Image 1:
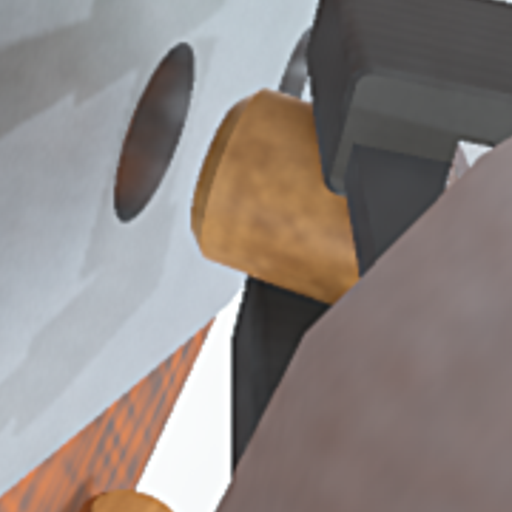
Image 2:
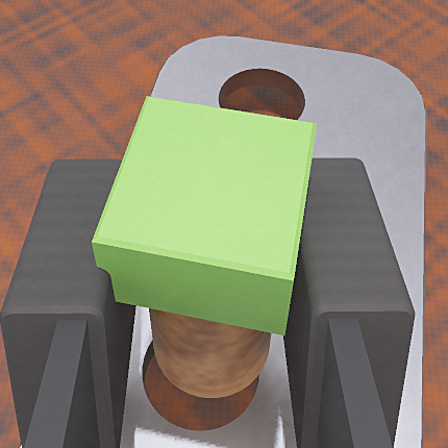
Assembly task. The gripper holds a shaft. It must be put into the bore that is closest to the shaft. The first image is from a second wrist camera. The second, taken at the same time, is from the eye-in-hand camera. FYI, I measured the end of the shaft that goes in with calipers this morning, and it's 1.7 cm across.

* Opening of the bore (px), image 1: (156, 133)
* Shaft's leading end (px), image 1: (218, 167)
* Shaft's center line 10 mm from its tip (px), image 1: (318, 202)
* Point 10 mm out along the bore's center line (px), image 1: (255, 167)
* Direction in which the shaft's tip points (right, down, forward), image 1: [-0.92, -0.30, 0.24]
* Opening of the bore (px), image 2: (200, 369)
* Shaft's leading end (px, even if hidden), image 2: (211, 344)
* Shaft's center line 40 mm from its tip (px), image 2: (212, 183)
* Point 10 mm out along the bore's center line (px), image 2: (200, 340)
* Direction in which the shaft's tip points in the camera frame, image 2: [0.00, 0.70, 0.71]
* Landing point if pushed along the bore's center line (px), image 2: (211, 362)
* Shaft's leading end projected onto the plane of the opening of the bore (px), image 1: (156, 145)
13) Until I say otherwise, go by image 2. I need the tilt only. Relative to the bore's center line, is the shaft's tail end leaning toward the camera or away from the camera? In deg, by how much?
0°
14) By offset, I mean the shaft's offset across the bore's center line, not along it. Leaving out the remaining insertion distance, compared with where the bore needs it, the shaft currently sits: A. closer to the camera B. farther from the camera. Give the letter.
B
